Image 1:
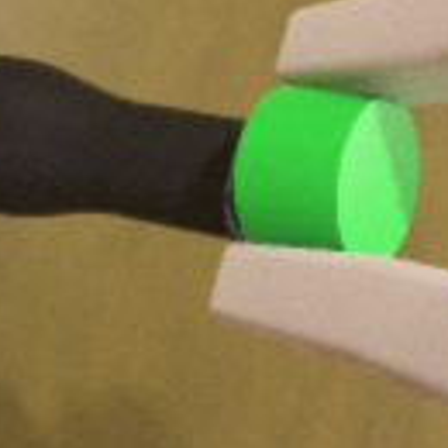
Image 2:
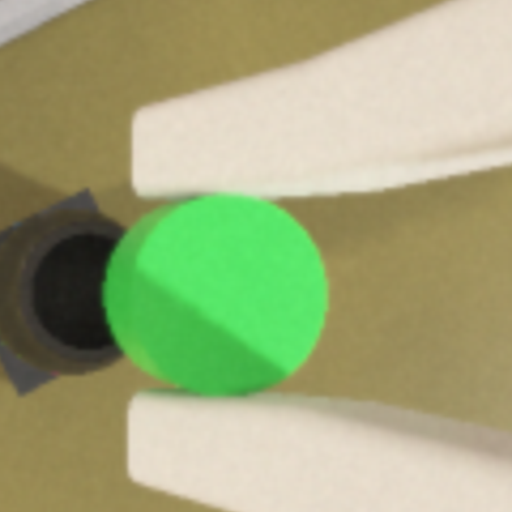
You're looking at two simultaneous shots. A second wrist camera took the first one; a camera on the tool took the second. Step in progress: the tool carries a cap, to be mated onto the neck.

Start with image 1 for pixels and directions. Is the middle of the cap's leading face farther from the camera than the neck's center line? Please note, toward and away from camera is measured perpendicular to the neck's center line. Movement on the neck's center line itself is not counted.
no

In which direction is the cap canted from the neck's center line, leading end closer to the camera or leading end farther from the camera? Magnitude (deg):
farther, 6 deg

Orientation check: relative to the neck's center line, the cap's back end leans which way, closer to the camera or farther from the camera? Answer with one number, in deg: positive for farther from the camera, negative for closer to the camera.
-6

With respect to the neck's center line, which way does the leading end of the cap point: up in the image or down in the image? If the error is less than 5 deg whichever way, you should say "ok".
ok

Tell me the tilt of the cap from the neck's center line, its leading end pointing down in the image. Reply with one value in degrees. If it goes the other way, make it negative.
2

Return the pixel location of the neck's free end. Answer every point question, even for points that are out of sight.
[254, 182]

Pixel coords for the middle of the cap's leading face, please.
[278, 169]

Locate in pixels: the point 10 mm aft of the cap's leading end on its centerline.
[353, 179]

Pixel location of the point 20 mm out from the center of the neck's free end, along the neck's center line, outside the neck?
[400, 209]

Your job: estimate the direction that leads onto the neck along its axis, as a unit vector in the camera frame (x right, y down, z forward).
[-0.91, -0.14, 0.38]

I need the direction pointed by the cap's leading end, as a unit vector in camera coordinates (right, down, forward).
[-0.88, -0.09, 0.47]

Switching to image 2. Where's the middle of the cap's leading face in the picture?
[196, 292]

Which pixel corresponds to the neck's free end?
[90, 291]

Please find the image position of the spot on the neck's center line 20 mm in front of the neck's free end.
[103, 291]

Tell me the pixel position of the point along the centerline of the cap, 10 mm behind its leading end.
[221, 294]

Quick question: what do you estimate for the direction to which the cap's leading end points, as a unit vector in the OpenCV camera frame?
[-0.28, 0.03, 0.96]

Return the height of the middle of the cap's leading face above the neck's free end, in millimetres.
8 mm

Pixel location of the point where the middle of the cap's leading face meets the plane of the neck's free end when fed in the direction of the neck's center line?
[186, 292]

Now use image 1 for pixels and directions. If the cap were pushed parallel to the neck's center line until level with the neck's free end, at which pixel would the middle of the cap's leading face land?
[219, 159]

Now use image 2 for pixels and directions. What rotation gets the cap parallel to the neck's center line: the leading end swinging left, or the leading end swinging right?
right

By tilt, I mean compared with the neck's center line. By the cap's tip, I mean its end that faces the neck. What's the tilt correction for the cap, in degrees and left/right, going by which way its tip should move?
6° right
